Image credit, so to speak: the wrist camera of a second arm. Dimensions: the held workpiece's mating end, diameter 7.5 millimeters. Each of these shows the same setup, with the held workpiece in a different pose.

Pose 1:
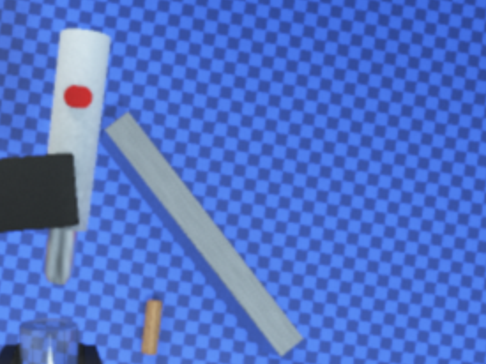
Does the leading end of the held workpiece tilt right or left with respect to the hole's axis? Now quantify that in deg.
left, 7°

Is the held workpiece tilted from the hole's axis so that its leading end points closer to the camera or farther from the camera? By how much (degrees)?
farther, 1°

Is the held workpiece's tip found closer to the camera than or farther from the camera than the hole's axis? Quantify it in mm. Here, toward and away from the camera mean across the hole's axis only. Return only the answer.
closer, 7.1 mm

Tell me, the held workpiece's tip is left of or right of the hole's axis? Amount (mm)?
right, 2.1 mm
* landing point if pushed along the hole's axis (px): (57, 330)

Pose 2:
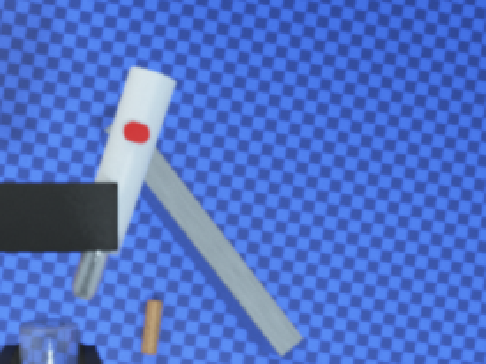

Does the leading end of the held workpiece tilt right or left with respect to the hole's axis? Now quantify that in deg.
left, 17°

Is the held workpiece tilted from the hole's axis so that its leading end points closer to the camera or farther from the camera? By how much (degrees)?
farther, 3°

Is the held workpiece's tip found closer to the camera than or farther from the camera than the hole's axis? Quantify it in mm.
farther, 1.5 mm

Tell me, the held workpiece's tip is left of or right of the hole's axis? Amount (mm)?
right, 8.5 mm
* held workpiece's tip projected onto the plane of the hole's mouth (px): (81, 322)

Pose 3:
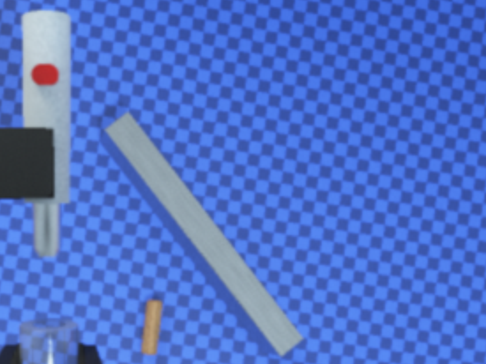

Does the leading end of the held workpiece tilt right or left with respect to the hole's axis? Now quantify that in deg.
0°

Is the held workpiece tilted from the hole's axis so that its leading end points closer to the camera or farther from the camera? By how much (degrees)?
0°

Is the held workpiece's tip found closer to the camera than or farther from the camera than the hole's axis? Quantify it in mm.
farther, 0.1 mm

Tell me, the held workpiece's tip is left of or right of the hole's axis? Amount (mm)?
left, 0.2 mm
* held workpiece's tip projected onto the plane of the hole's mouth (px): (48, 324)

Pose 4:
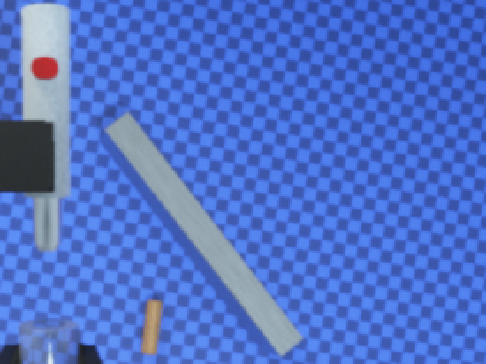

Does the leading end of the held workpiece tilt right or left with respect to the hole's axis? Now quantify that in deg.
0°

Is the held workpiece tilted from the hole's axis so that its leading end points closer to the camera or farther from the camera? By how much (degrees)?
0°

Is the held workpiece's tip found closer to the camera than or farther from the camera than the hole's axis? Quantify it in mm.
closer, 0.1 mm

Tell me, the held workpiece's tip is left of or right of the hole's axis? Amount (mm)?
left, 0.1 mm
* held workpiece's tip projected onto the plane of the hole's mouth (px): (48, 324)

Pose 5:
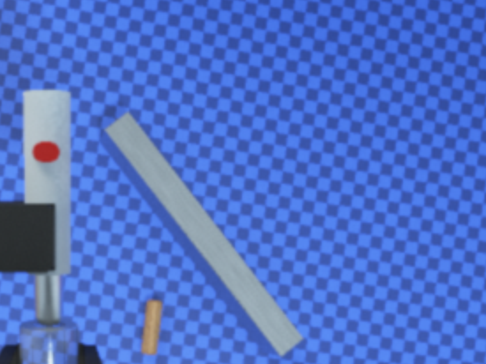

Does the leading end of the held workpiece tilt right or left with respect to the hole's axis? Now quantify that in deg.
0°

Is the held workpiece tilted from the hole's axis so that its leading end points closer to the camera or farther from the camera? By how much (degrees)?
0°

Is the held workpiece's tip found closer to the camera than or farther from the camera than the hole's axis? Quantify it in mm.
0.0 mm

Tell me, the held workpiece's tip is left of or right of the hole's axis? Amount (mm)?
0.0 mm
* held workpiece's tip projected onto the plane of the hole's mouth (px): (48, 324)

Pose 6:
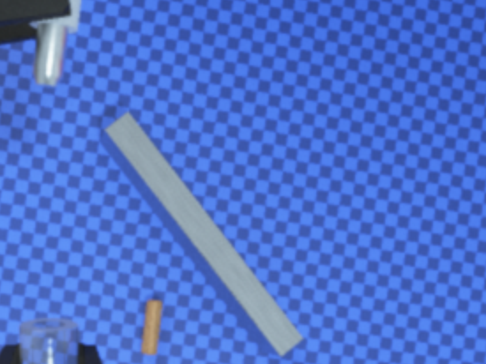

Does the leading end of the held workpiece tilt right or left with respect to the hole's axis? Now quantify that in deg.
left, 8°

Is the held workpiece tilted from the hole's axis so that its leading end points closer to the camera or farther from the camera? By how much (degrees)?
farther, 1°

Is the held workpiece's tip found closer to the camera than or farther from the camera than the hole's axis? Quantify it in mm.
closer, 1.7 mm

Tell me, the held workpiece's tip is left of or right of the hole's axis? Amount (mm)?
left, 0.2 mm
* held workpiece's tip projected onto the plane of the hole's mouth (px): (48, 325)

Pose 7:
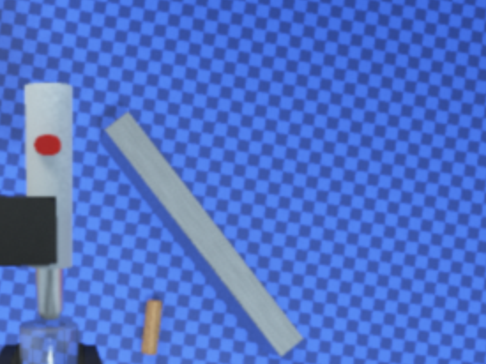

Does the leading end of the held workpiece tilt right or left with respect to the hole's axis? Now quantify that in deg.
0°

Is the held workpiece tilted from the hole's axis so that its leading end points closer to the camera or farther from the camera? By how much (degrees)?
0°

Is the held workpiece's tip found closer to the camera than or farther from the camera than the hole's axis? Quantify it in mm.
farther, 0.1 mm

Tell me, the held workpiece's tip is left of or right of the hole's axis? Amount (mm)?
right, 0.4 mm
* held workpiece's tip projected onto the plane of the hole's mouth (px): (50, 324)

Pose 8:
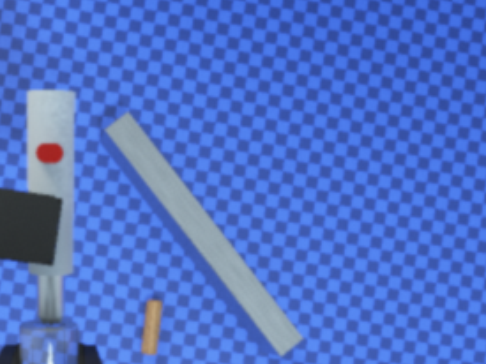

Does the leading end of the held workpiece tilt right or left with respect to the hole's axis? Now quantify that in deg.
0°

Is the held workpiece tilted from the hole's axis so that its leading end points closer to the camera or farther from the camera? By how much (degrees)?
farther, 3°

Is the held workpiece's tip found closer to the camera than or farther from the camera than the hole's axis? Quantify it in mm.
farther, 1.4 mm

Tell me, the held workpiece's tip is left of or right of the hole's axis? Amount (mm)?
right, 0.5 mm
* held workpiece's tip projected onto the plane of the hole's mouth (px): (50, 323)
